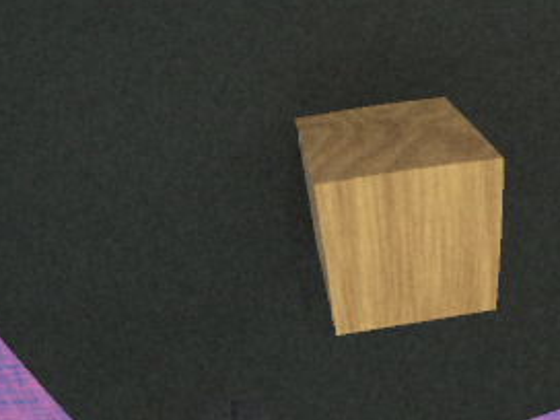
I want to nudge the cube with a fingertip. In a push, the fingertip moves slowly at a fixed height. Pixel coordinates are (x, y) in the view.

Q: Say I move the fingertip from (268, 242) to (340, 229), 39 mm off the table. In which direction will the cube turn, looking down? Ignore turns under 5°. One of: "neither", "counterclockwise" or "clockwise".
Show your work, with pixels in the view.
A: In the view, it goes mostly right.
The center of mass is at (395, 208). Projected to the push's height, it's at (401, 221).
The push's line passes through the center of mass.
Pushing right, through the center of mass, slides it with almost no turn.
Answer: neither
